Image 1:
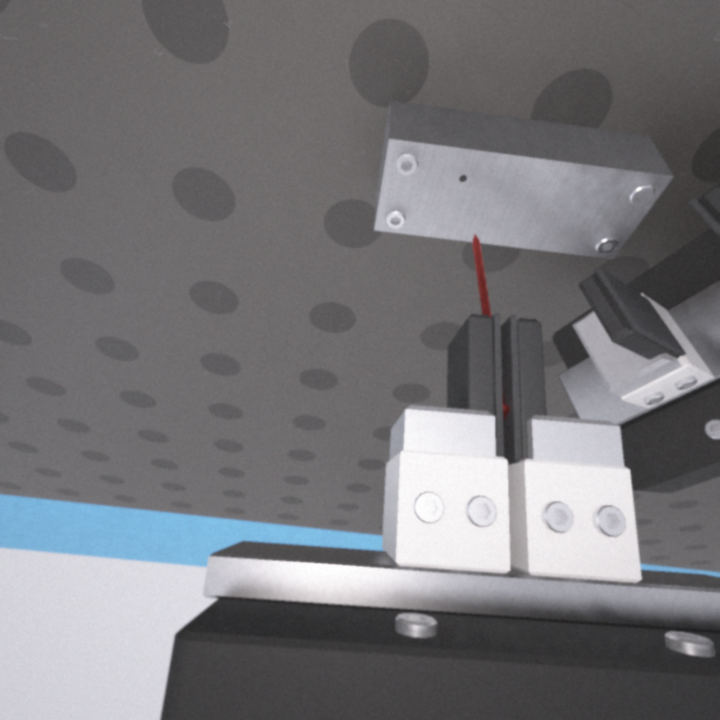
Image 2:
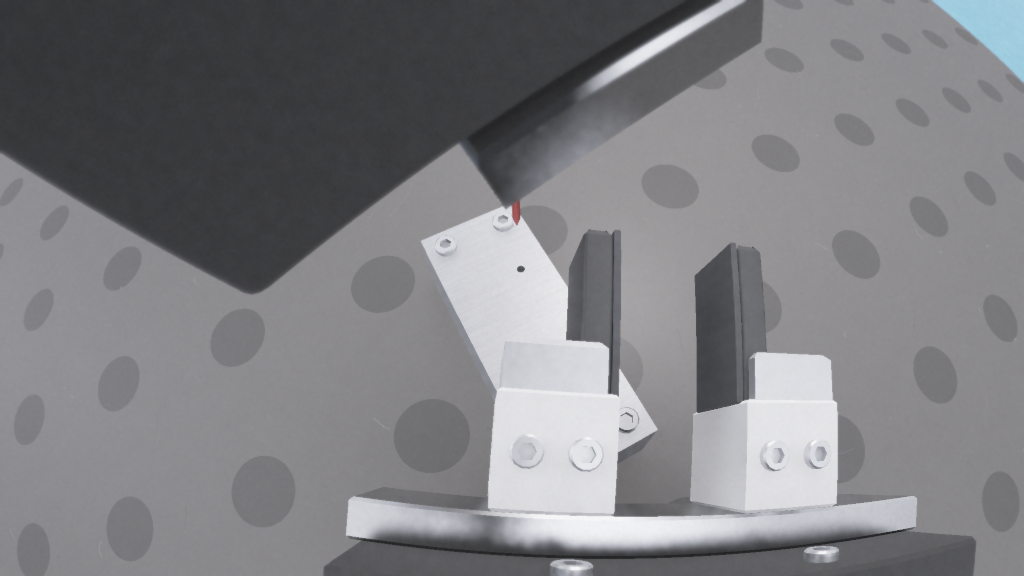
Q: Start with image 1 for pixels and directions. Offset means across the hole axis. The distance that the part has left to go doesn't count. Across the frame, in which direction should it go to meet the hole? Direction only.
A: left
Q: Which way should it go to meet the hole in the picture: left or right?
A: Left
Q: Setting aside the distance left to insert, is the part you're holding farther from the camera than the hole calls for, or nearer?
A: Farther
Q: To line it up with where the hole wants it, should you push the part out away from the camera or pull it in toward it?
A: Pull in
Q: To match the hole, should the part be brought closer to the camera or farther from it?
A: Closer
